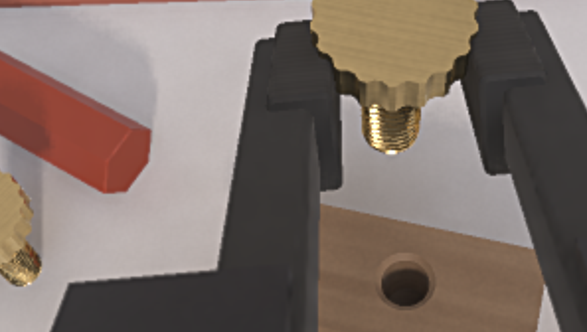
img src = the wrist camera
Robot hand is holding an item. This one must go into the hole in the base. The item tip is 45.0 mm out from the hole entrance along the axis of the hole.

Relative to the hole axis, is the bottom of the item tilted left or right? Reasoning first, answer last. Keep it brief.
Bottom at [390, 129]
20 mm back along its center line: [392, 48]
If it were straight, that would be at [383, 48]
The difference has a component of 9.6 px right
At about 8.39 px/mm, that's 9.6 / 8.39 = 1.1 mm
Its top leans asin(1.1 / 20) = 3° that way, so its bottom points left
=> left
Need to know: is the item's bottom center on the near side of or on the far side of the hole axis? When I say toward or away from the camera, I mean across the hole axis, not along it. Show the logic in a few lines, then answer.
Bottom at [390, 129], hole at [405, 281]
Gap along the axis ≈ 45.0 mm
Pushed straight in, it lands at [401, 254]
Its miss has a component of 26.6 px to the far side
Scale that way ≈ 5.47 px/mm
Offset = 26.6 / 5.47 = 4.9 mm
=> far side
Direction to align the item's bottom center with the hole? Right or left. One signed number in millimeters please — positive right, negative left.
0.1
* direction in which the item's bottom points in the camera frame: [0.07, 0.52, 0.85]
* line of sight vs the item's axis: 29°
